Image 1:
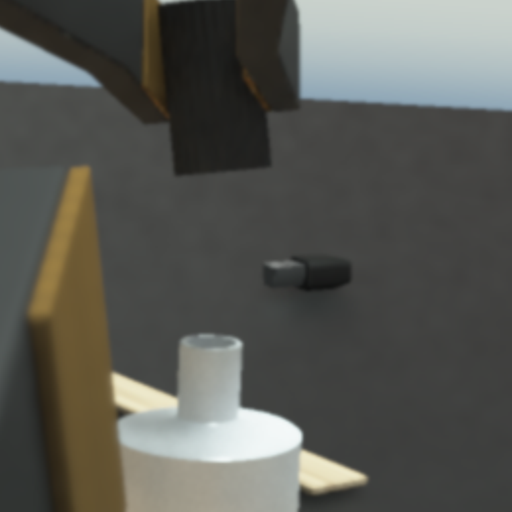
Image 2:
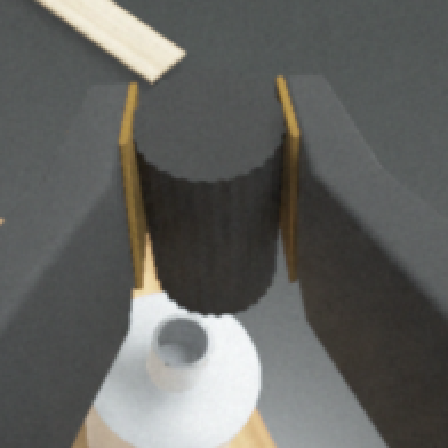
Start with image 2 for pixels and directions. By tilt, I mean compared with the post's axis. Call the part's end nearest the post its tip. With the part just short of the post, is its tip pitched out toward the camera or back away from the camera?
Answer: Out toward the camera

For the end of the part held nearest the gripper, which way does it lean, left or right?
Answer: left

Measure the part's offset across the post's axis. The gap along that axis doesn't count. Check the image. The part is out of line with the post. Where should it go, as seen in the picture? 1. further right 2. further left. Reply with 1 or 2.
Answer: 2
